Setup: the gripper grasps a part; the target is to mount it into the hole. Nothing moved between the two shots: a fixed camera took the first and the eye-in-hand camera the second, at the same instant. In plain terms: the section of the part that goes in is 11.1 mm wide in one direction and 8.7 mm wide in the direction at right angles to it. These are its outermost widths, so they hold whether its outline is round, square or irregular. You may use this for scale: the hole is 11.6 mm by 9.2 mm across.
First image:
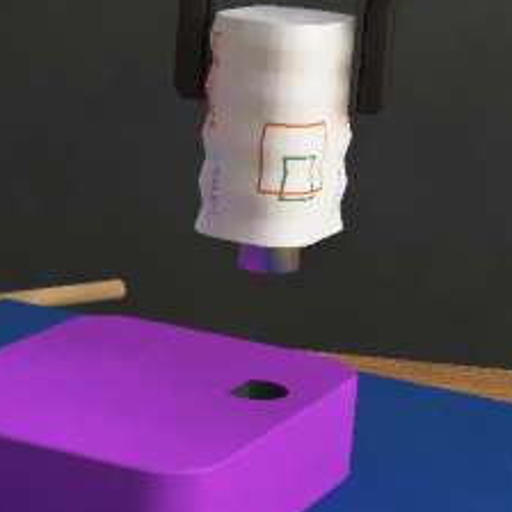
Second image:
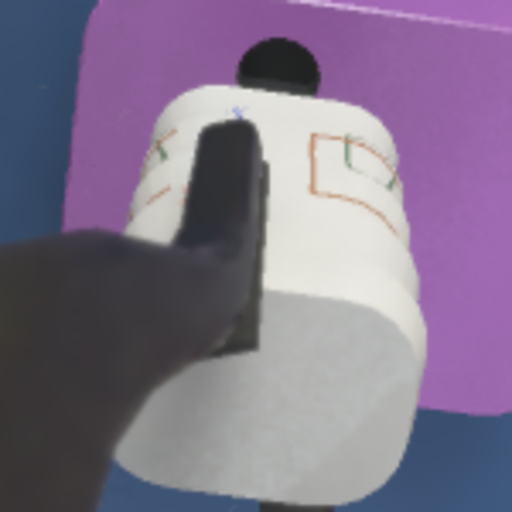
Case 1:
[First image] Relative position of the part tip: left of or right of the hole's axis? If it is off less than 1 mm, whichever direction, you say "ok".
ok
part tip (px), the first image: (266, 265)
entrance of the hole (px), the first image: (256, 389)
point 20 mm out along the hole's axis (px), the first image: (264, 279)
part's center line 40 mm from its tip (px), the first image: (286, 35)
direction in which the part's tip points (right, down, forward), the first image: [-0.08, 0.97, 0.23]
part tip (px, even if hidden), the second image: (272, 152)
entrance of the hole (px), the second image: (278, 77)
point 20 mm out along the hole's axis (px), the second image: (274, 143)
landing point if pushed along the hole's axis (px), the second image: (277, 77)
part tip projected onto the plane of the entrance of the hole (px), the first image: (256, 389)
